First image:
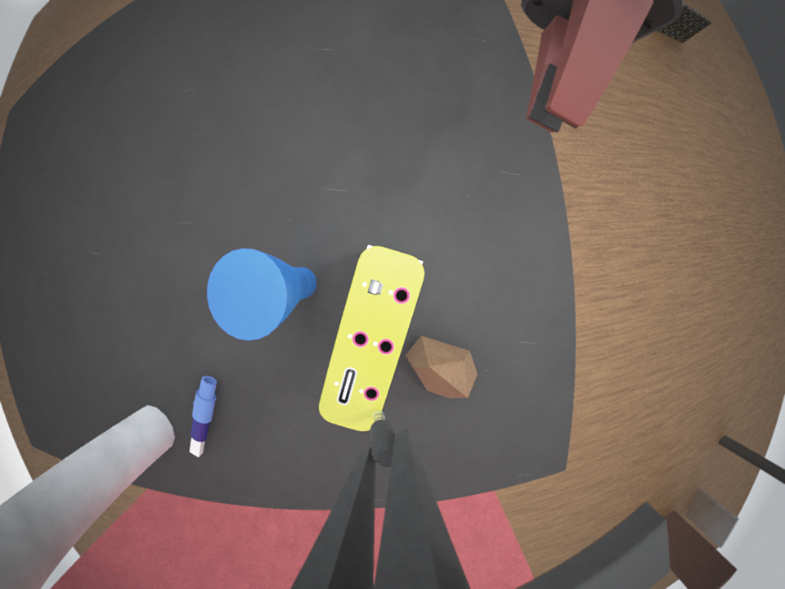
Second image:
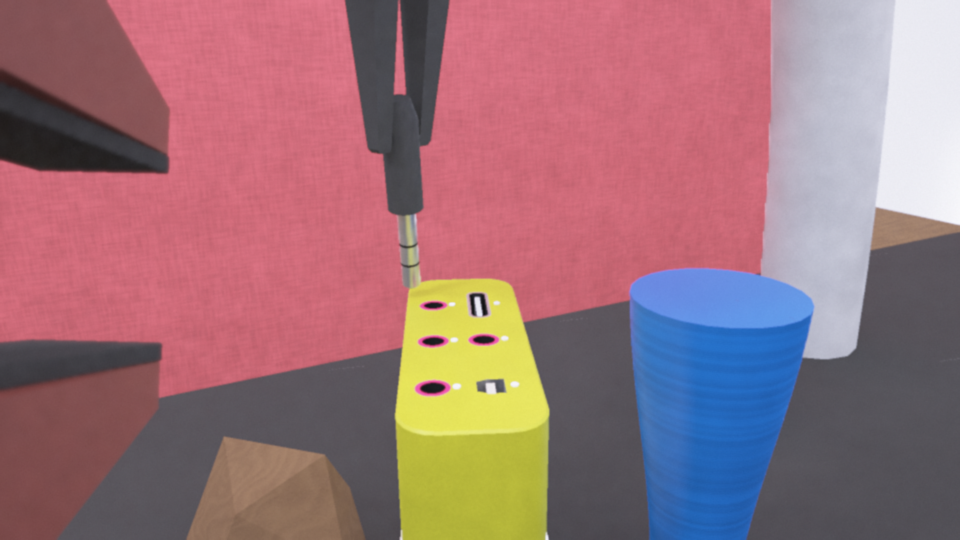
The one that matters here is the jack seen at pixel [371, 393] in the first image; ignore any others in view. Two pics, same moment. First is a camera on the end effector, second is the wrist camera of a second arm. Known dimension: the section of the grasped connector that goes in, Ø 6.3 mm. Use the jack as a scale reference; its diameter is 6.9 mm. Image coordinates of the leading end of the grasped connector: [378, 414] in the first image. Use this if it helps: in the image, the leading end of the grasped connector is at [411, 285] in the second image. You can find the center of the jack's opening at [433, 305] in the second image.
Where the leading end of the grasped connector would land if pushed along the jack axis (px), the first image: [378, 412]
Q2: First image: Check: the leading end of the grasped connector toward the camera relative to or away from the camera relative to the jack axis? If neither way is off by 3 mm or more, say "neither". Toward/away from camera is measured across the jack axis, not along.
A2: Away
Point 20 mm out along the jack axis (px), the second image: [431, 248]
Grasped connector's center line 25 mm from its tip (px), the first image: [381, 427]
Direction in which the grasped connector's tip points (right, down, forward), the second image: [0.02, 0.86, 0.51]
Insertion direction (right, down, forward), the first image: [-0.01, -0.09, 1.00]
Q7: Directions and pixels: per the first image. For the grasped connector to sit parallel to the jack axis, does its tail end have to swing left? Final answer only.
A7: Yes
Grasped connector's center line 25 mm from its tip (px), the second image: [406, 221]
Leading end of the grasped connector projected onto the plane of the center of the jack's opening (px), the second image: [412, 295]
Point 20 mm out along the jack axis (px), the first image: [369, 408]
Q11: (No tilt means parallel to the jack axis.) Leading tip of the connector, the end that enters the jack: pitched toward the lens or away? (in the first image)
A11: Away
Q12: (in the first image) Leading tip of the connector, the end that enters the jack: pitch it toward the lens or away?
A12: Toward the lens
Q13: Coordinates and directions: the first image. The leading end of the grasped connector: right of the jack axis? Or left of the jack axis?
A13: Right
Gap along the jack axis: 3.8 mm
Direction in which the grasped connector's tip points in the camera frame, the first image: [-0.09, 0.11, 0.99]
